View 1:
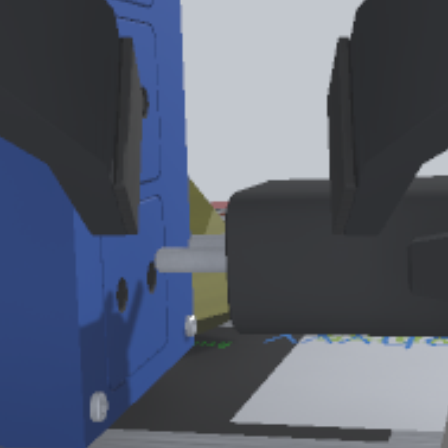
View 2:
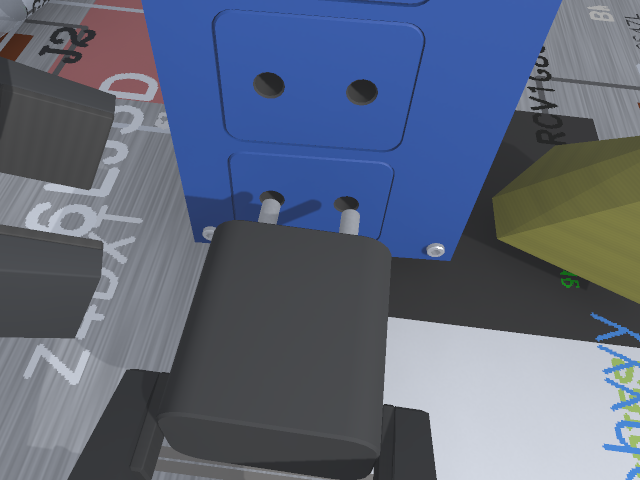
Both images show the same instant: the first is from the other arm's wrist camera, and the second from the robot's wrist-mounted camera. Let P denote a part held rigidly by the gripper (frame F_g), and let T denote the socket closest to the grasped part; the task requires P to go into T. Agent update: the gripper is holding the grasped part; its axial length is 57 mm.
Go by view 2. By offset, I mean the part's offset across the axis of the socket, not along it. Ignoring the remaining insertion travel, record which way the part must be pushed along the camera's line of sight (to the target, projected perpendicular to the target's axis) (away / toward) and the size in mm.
Away, 6.3 mm
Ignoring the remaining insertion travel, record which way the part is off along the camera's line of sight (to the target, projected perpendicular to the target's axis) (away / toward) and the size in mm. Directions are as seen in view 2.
Toward, 6.3 mm
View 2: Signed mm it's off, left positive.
-0.6 mm
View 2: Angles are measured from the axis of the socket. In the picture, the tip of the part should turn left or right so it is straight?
left
